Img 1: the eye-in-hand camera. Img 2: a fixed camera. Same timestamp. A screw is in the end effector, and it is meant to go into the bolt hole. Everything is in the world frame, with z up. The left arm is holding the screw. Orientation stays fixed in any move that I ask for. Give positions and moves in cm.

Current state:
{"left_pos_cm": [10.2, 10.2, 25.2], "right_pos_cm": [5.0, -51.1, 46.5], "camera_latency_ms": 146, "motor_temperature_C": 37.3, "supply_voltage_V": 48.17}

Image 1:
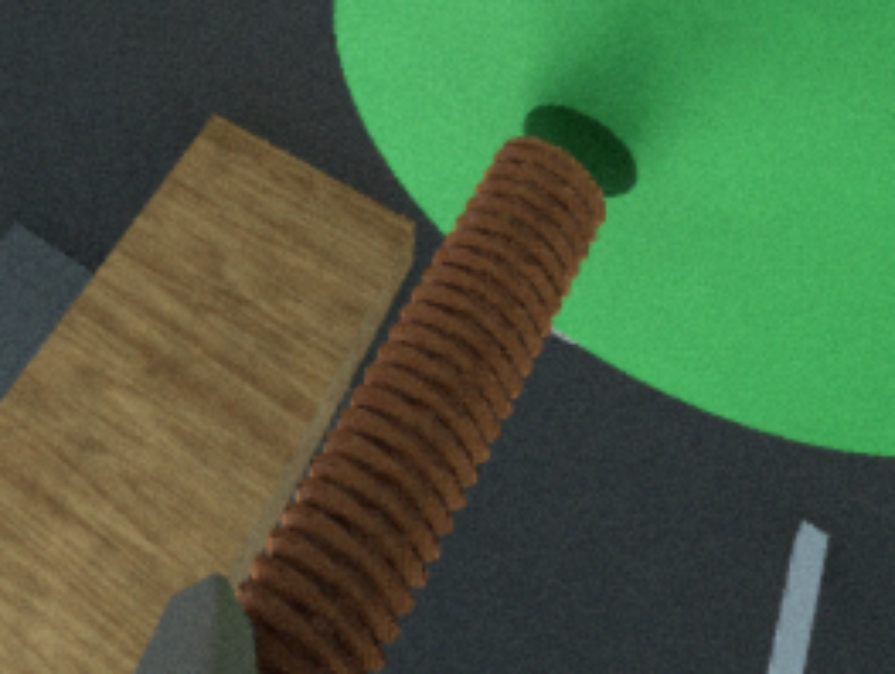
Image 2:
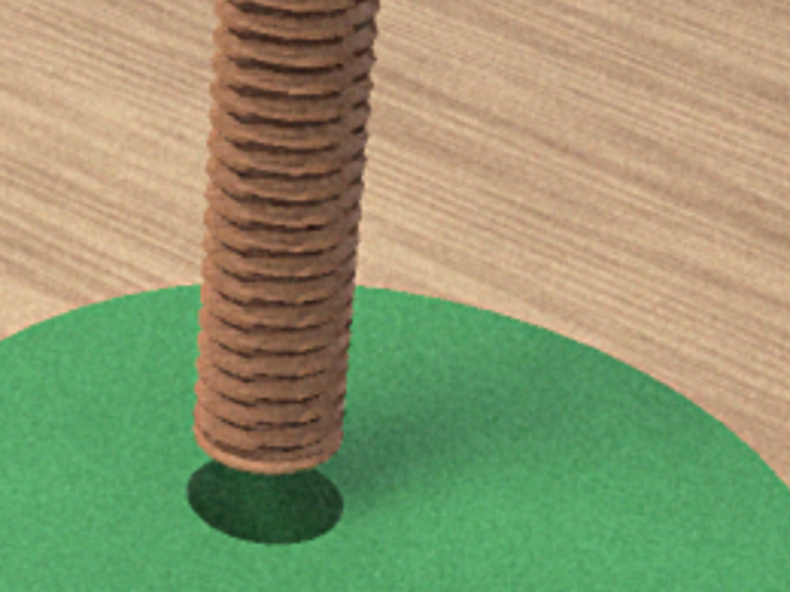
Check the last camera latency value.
146 ms
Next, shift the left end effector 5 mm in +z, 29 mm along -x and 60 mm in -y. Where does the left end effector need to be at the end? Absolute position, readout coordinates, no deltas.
[7.3, 4.2, 25.7]
